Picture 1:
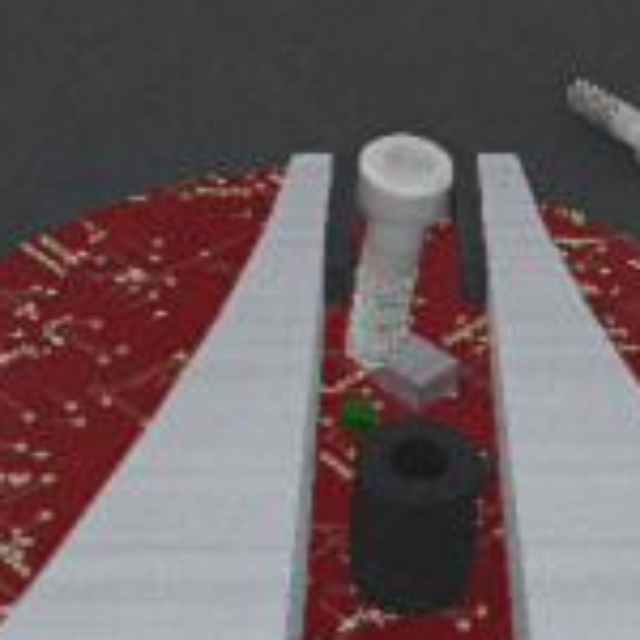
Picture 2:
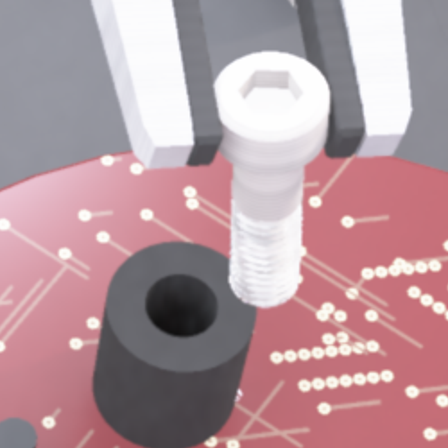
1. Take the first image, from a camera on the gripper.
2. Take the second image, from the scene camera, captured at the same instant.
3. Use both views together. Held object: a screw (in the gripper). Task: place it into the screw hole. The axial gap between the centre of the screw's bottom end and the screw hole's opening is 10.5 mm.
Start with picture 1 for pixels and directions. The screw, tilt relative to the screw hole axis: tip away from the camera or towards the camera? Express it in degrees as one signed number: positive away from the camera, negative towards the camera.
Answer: +7
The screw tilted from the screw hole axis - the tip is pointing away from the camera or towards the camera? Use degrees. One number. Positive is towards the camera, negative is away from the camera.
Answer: -7
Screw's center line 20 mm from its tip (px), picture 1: (401, 198)
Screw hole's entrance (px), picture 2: (181, 305)
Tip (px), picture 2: (264, 281)
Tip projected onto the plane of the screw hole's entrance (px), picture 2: (248, 342)
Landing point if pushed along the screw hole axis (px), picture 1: (367, 429)
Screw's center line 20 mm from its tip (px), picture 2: (269, 130)
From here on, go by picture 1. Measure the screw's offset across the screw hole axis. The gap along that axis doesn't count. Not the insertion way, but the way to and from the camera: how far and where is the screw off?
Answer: 4.2 mm too far from the camera
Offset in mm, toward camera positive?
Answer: -4.2 mm
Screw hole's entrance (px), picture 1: (418, 459)
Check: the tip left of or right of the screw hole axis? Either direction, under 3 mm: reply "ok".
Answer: Left
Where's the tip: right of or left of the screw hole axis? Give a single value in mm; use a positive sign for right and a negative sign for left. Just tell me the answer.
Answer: -5.6
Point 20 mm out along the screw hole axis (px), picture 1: (431, 299)
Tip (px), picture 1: (372, 347)
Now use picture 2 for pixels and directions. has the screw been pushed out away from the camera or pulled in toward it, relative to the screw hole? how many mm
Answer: pulled in toward the camera, 2.2 mm
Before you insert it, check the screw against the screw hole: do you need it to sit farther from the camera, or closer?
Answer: Farther
